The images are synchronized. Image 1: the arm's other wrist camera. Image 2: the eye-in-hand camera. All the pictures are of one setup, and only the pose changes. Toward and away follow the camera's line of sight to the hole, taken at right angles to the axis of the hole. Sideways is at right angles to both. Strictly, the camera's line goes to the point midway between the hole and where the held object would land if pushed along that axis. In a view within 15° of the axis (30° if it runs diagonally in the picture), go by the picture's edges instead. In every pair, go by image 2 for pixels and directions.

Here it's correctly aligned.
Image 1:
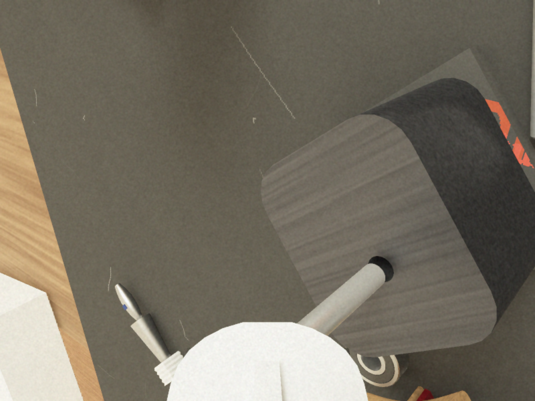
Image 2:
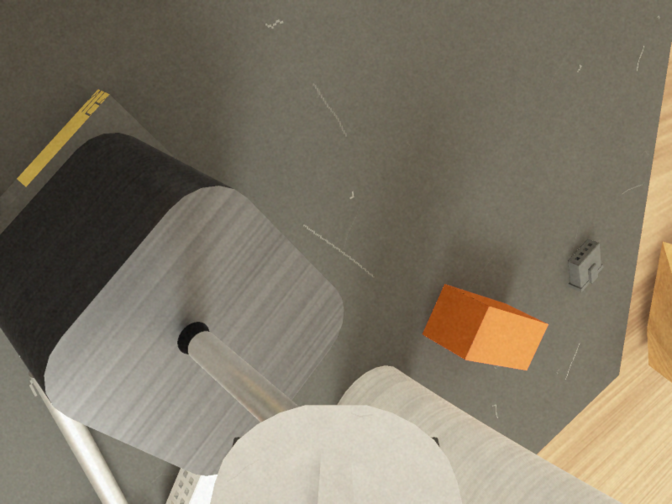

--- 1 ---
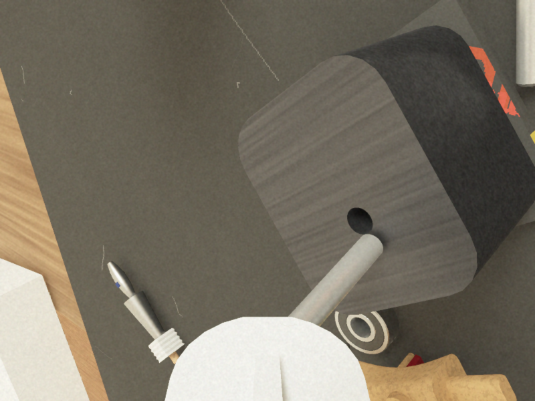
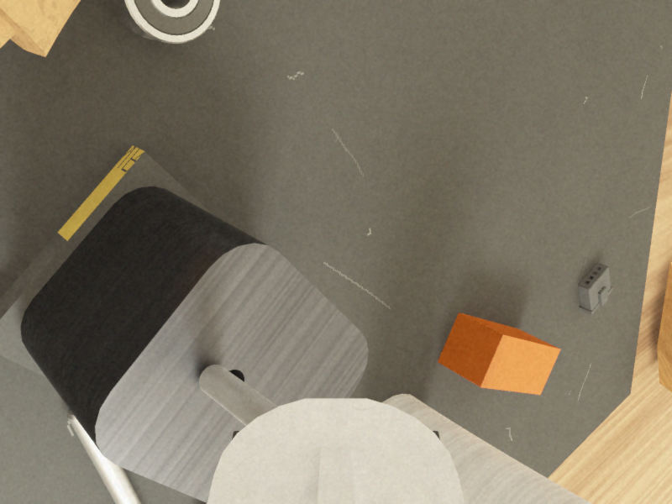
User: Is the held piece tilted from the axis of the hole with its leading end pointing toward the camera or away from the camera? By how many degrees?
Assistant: Away, 8 degrees
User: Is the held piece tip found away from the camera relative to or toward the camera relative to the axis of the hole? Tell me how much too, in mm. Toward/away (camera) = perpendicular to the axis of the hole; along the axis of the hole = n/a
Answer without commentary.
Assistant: Toward, 4.7 mm
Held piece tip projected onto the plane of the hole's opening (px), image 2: (209, 376)
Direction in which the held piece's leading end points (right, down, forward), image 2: [-0.61, -0.20, 0.77]
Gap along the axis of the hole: 0.4 mm

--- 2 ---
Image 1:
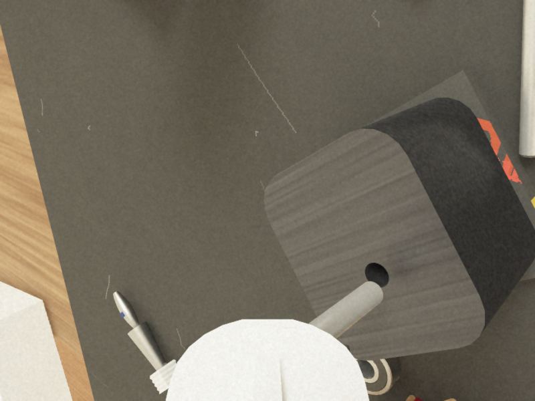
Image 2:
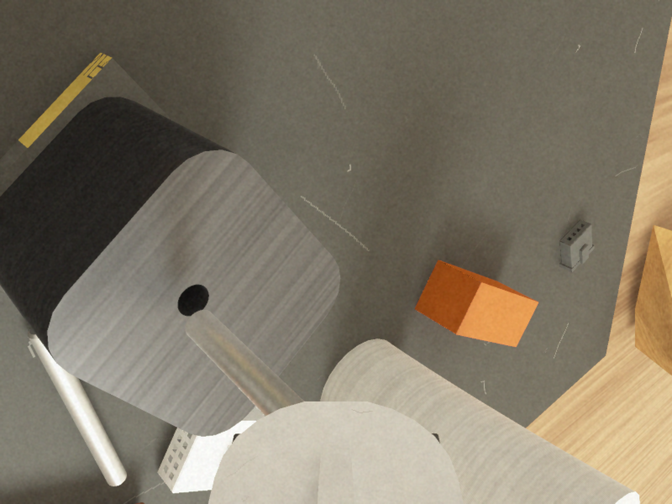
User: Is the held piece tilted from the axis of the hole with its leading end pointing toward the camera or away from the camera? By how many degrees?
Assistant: Toward, 3 degrees
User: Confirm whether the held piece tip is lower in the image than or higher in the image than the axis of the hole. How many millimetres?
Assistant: Lower, 2.0 mm
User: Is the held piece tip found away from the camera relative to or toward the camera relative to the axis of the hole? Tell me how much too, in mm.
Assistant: Toward, 1.4 mm
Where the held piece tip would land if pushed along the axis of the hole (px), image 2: (179, 305)
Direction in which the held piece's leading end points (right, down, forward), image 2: [-0.64, -0.43, 0.63]
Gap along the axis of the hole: 5.6 mm

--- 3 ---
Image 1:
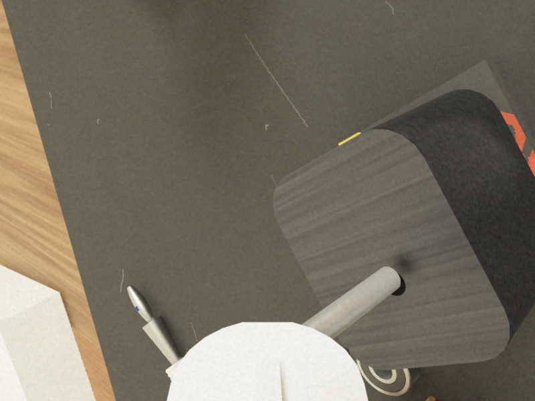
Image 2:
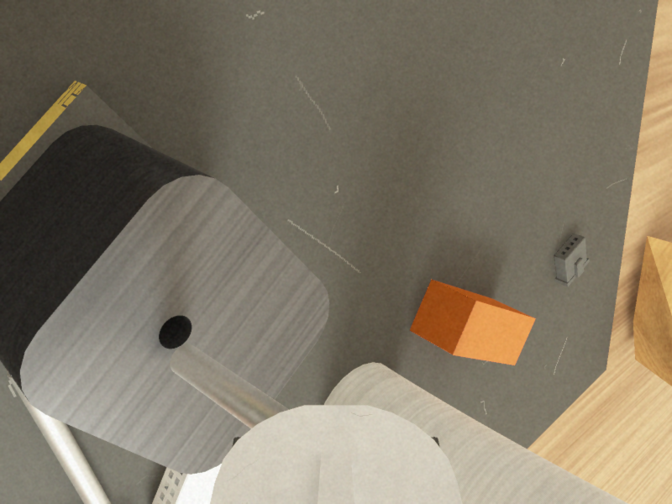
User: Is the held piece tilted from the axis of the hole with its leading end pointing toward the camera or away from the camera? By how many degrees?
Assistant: Toward, 2 degrees
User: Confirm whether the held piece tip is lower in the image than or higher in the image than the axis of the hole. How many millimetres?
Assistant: Lower, 2.2 mm
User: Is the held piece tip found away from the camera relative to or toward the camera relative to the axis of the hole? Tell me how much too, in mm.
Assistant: Away, 2.2 mm
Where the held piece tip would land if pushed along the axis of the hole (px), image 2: (173, 350)
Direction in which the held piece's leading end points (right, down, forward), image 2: [-0.72, -0.29, 0.63]
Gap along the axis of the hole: 2.3 mm

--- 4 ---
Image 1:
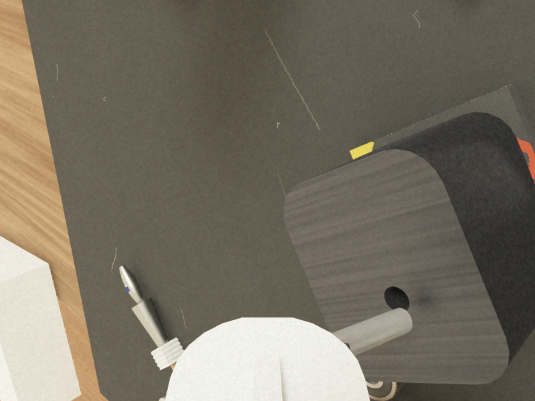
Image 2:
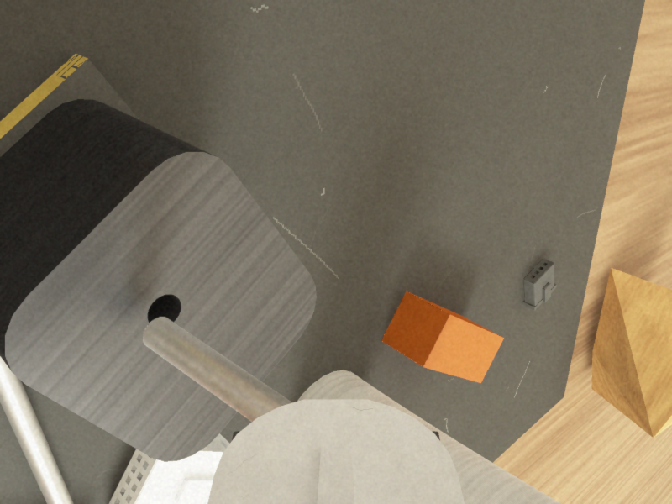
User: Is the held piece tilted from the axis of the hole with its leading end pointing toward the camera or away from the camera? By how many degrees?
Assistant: Toward, 12 degrees
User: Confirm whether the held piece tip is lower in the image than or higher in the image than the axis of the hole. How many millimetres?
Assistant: Lower, 3.0 mm
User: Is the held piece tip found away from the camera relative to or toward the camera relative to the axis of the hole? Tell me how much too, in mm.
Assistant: Toward, 2.6 mm
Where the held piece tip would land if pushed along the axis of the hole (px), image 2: (140, 317)
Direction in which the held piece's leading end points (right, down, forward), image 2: [-0.79, -0.41, 0.45]
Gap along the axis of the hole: 3.9 mm

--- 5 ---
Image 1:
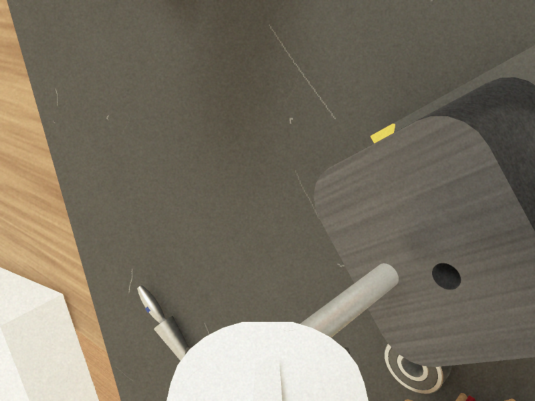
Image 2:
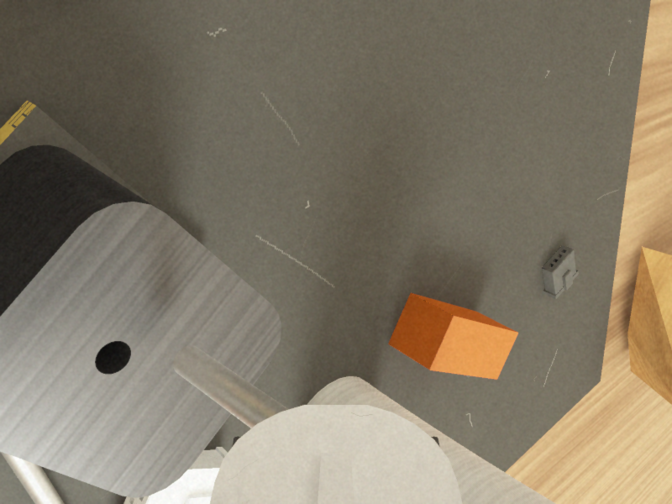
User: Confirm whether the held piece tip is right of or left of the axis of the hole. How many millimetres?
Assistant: Right, 7.3 mm
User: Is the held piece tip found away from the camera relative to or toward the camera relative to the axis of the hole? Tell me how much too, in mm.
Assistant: Away, 4.2 mm
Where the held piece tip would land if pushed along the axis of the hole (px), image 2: (164, 339)
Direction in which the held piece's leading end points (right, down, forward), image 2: [-0.71, -0.29, 0.65]
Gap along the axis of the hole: 6.6 mm
